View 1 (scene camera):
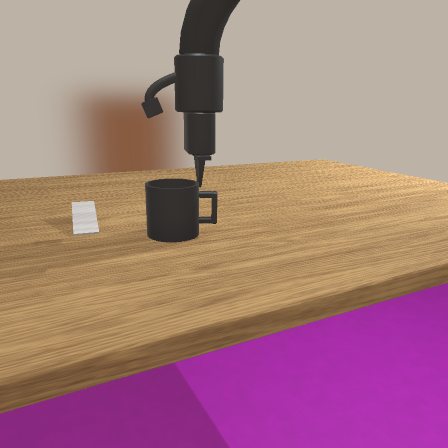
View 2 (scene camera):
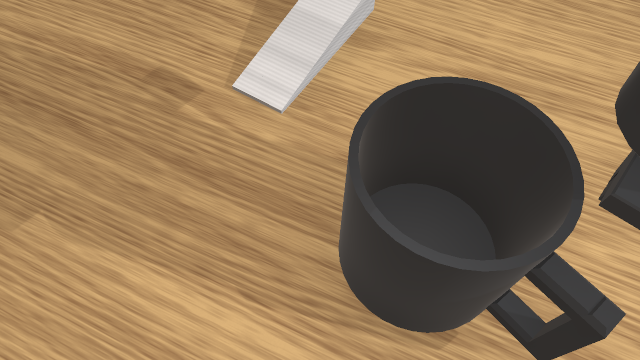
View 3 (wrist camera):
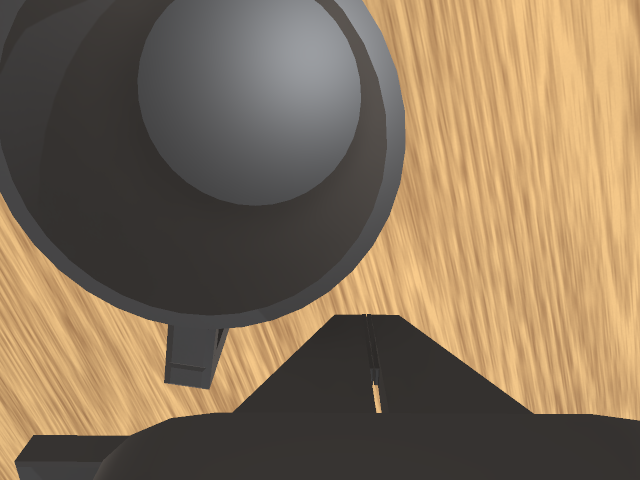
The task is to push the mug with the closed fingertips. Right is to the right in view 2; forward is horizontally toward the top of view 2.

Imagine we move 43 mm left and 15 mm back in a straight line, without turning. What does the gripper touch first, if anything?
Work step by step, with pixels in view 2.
Path of the gripper's tip: [611, 189] to [504, 226]
Height above the table: 66 mm to 66 mm
After 12 mm, a finger hits the mug at [580, 202].
Answer: The mug
